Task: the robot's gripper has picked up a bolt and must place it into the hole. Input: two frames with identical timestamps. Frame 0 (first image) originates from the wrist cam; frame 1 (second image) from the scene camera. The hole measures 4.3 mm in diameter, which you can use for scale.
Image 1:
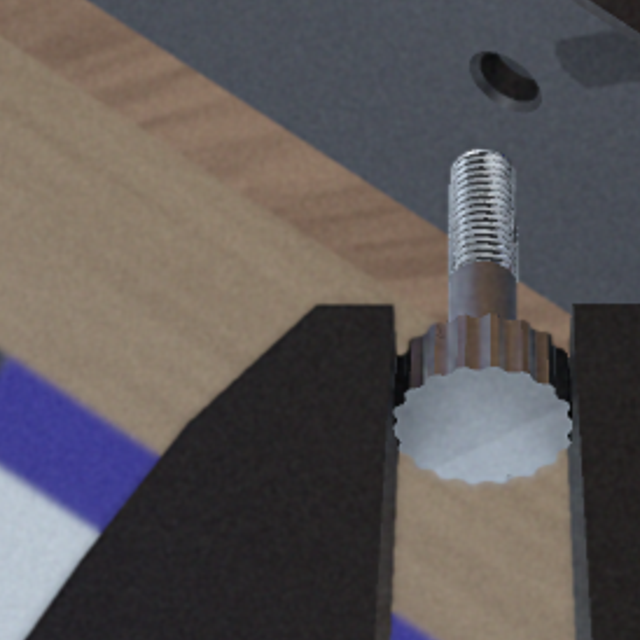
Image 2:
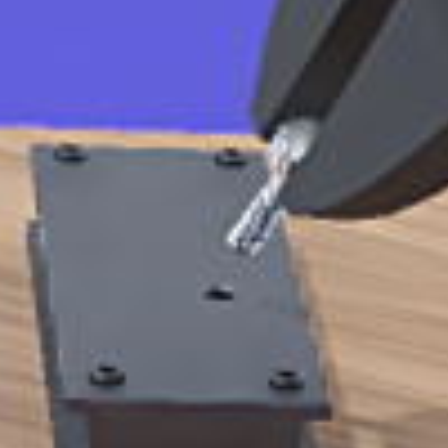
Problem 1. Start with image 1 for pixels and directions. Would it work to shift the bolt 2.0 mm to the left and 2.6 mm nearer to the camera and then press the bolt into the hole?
No. That move goes the wrong way. Tilt the bolt's rear end 21 degrees to the left and 25 degrees further from the camera, pivoting on its leading end. Shift the bolt 2.0 mm to the left and 2.6 mm further from the camera. Then guide it straight in.
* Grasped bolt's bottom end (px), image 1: (482, 171)
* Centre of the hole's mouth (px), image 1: (505, 82)
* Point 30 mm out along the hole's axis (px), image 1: (247, 455)
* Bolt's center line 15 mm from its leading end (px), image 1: (482, 353)
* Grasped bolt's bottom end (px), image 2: (243, 244)
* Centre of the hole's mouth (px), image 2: (219, 292)
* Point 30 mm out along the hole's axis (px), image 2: (233, 78)
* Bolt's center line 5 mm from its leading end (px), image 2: (260, 220)
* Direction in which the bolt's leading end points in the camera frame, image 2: [-0.46, 0.55, 0.69]
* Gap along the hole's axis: 7.7 mm
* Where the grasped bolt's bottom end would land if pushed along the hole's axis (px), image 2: (239, 299)
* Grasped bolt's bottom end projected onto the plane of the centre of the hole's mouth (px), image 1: (543, 82)
